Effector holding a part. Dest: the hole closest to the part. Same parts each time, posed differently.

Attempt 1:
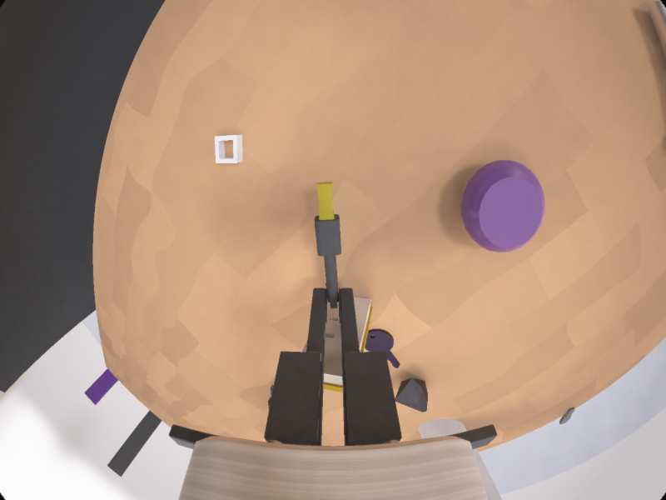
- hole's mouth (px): [334, 319]
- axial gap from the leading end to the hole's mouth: 0.7 cm

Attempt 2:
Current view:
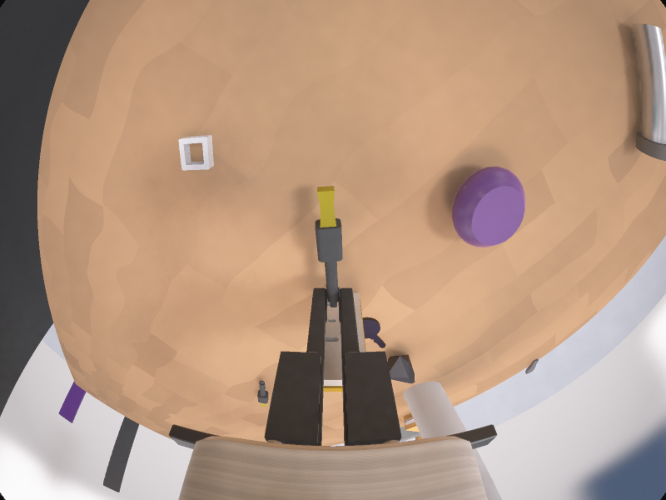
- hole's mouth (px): [331, 320]
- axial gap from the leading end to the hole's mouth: 1.0 cm
